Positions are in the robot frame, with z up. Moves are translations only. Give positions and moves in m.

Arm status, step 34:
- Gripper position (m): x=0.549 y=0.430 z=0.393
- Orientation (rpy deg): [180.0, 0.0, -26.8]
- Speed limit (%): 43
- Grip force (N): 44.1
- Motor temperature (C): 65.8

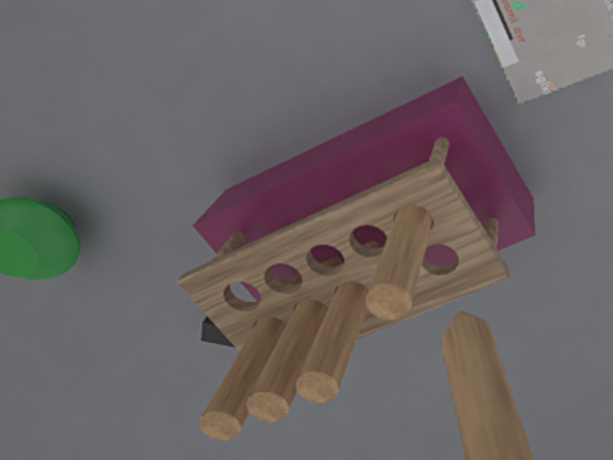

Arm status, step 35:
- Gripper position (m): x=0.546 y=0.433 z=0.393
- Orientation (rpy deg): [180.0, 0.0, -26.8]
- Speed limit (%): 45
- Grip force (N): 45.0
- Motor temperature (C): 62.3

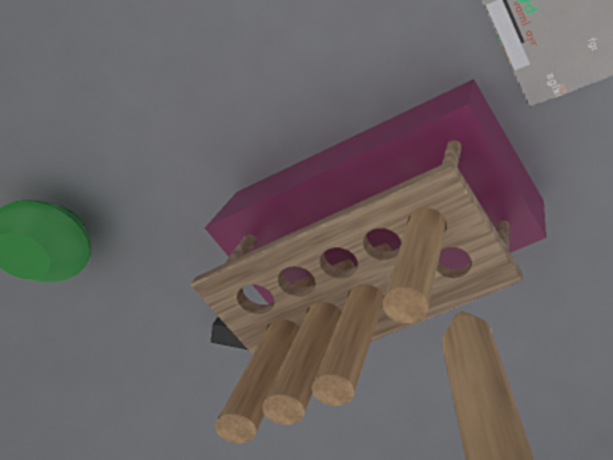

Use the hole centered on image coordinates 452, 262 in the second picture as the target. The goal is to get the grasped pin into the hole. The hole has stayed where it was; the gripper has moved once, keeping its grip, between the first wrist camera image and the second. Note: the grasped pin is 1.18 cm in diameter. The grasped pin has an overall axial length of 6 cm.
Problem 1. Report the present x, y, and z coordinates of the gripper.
x=0.546 y=0.433 z=0.393
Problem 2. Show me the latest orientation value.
[180.0, 0.0, -26.8]
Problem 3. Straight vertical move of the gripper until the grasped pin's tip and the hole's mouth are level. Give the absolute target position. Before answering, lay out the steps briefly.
Now at x=0.546 y=0.433 z=0.393
Move by x=0.000 y=0.000 z=-0.040
x: 0.546 + 0.000 = 0.546
y: 0.433 + 0.000 = 0.433
z: 0.393 - 0.040 = 0.353
So: x=0.546 y=0.433 z=0.353
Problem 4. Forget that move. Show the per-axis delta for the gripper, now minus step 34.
x=-0.003 y=0.003 z=0.000
